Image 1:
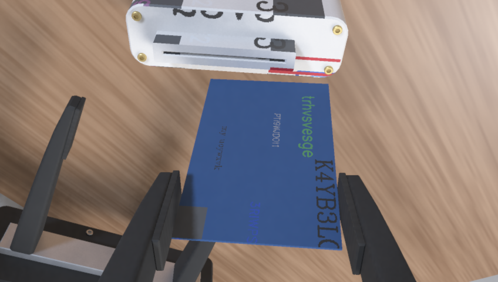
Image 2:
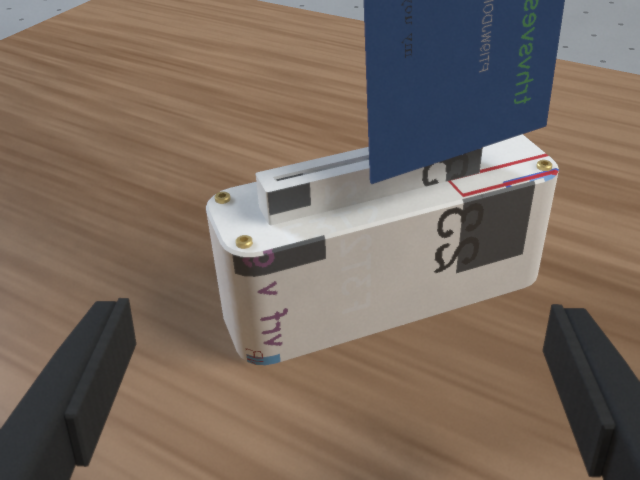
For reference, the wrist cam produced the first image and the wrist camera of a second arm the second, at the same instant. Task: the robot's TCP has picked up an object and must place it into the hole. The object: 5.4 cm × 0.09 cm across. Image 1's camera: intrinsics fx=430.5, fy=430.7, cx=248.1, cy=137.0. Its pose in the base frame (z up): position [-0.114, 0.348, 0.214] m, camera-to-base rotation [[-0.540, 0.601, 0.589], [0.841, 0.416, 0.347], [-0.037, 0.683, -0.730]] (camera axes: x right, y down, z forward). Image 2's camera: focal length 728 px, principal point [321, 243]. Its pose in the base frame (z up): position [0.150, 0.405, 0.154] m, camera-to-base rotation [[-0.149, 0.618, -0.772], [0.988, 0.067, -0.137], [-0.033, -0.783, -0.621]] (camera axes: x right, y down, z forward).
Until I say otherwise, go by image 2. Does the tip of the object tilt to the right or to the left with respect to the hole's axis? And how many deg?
2° right
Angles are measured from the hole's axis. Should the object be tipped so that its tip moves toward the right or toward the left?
Its tip should move toward the left.
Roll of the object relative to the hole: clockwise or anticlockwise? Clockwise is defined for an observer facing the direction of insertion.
anticlockwise
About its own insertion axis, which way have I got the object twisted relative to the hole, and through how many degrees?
Counterclockwise, through 4 degrees.
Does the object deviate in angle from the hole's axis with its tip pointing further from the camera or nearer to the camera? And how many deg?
2° further
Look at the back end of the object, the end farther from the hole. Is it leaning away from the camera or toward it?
Toward it
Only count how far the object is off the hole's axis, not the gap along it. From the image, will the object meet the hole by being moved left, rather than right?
Yes
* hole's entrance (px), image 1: [224, 57]
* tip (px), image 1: [269, 81]
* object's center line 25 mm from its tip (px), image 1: [266, 117]
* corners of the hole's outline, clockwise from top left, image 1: [165, 52], [282, 60], [282, 62], [165, 54]
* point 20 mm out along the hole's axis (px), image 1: [220, 84]
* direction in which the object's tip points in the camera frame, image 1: [0.08, -0.69, 0.72]
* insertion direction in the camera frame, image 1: [0.04, -0.68, 0.73]
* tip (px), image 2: [461, 154]
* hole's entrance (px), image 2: [372, 156]
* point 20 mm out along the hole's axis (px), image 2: [373, 88]
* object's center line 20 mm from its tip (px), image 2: [465, 85]
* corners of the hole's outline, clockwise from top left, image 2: [279, 176], [457, 135], [459, 137], [281, 179]
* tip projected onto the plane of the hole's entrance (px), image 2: [460, 158]
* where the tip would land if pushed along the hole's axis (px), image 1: [269, 80]
